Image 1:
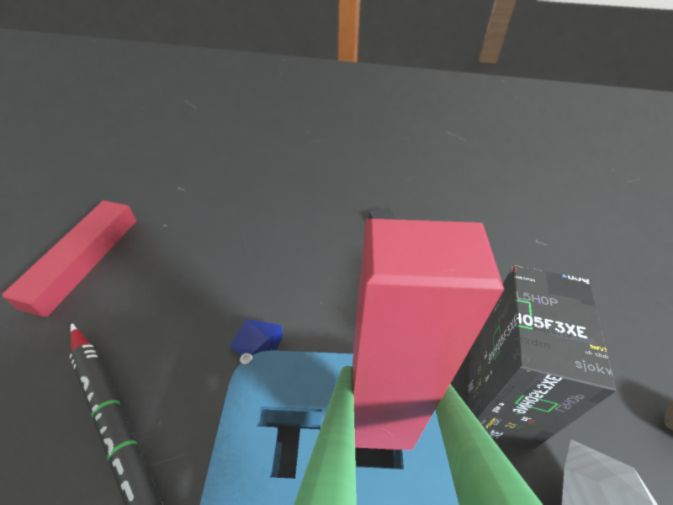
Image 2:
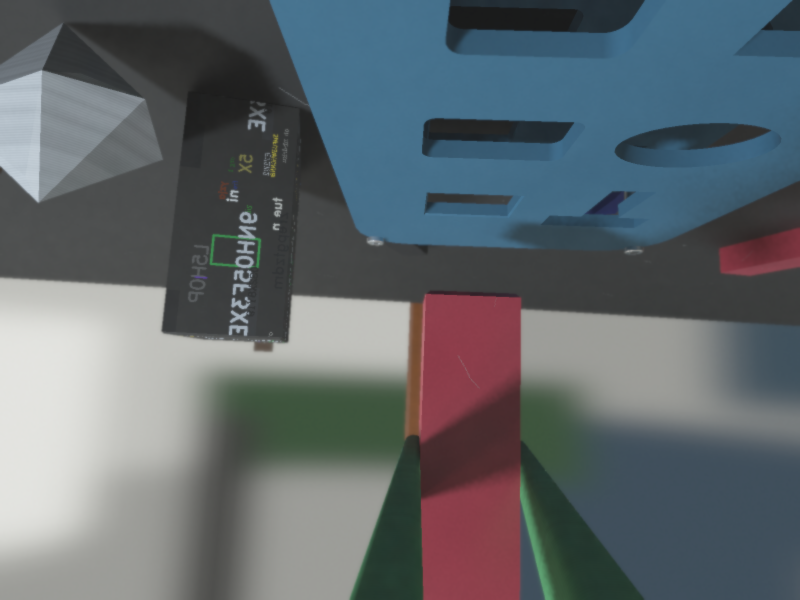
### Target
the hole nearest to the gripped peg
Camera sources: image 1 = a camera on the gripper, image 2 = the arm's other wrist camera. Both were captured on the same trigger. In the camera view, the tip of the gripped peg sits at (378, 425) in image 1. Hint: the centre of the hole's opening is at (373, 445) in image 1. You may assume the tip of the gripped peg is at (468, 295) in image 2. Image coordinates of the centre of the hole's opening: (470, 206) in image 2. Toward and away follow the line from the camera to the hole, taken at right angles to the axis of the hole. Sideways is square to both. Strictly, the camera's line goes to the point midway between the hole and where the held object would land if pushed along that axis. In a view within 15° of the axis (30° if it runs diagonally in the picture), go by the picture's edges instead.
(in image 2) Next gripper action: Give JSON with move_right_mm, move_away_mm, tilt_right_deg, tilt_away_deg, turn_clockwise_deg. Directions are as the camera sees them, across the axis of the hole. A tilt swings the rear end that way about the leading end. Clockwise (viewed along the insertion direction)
{"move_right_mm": -0.1, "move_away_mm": -0.1, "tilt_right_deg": 0, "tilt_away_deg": 0, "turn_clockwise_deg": 0}
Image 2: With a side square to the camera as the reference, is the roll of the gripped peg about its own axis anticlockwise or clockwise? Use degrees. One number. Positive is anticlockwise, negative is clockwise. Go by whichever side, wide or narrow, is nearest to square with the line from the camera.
-8
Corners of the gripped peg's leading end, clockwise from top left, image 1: (351, 405), (405, 408), (408, 447), (350, 444)
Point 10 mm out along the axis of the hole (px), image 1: (375, 437)
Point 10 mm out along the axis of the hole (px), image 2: (469, 243)
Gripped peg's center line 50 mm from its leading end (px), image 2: (464, 501)
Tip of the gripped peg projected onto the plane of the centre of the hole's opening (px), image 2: (470, 206)
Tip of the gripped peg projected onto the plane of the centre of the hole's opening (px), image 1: (373, 444)
